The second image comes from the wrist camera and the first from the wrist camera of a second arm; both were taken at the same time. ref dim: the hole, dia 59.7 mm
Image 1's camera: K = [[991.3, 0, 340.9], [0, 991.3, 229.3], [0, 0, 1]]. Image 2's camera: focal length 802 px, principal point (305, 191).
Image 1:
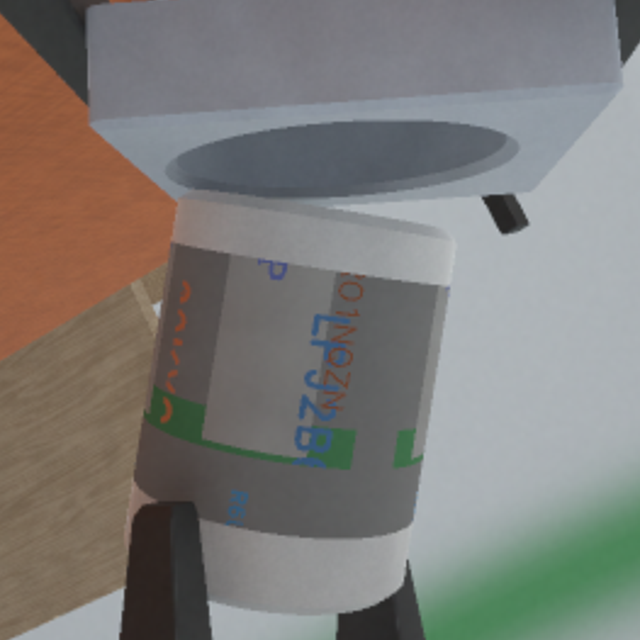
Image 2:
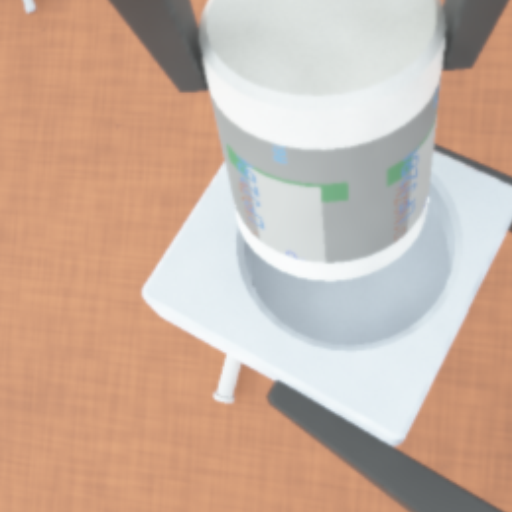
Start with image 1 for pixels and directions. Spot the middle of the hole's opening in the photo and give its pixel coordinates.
(342, 165)
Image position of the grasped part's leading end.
(319, 210)
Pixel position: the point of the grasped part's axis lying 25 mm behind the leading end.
(298, 341)
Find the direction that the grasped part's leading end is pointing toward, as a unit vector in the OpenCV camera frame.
[0.16, -0.99, 0.01]
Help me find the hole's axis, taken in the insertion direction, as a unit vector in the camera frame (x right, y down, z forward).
[-0.07, -0.99, 0.14]
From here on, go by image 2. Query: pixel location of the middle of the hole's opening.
(348, 238)
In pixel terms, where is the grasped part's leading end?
(331, 202)
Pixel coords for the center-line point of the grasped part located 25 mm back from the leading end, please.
(327, 143)
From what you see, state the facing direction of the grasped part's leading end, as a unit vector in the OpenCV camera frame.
[0.06, 0.61, 0.79]
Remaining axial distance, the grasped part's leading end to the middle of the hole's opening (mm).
6.6 mm
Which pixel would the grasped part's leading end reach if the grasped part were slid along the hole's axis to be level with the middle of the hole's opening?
(332, 211)
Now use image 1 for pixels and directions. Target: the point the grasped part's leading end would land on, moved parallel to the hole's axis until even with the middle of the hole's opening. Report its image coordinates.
(317, 176)
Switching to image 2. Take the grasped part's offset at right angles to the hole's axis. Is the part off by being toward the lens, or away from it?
Away from the lens, 8.4 mm.
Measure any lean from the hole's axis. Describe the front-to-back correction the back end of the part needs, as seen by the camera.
Leaning toward the camera
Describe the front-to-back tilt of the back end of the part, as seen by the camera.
Leaning away from the camera
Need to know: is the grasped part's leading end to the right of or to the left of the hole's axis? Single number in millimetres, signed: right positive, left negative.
-4.1
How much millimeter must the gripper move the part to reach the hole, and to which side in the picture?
4.1 mm to the right
